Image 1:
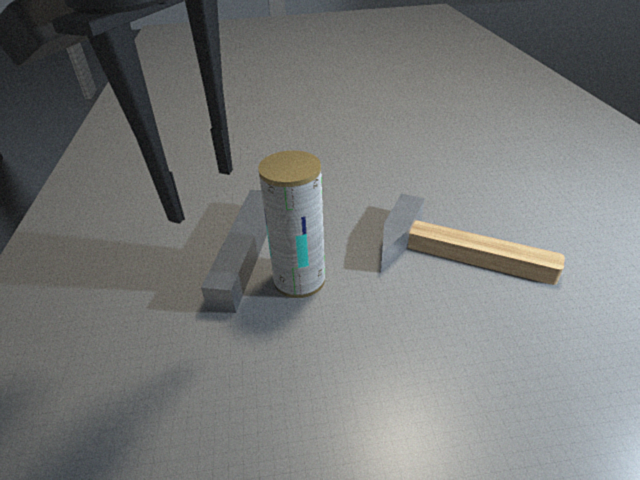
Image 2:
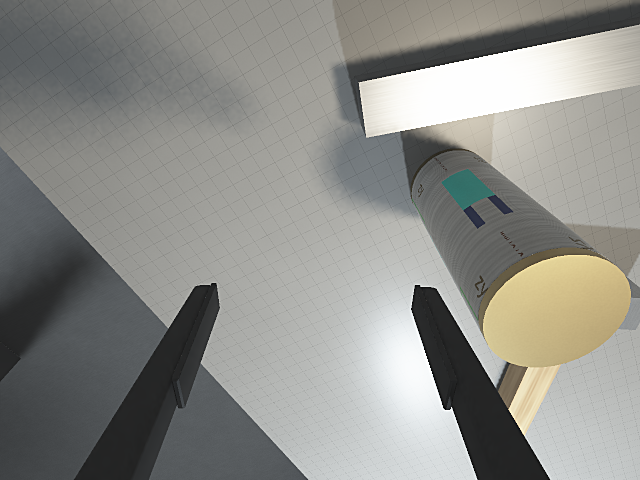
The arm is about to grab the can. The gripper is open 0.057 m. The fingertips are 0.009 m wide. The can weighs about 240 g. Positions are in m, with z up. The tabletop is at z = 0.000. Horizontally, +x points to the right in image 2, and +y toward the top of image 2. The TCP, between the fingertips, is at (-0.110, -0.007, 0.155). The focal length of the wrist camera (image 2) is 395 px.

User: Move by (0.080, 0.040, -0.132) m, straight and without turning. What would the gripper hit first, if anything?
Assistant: The steel bar

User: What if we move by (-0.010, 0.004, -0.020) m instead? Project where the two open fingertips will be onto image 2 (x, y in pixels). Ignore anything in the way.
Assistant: (202, 249) and (372, 250)

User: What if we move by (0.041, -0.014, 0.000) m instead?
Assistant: (355, 331) and (537, 332)

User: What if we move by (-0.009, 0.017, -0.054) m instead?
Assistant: (221, 178) and (366, 180)

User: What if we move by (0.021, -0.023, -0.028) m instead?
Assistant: (297, 301) and (446, 302)
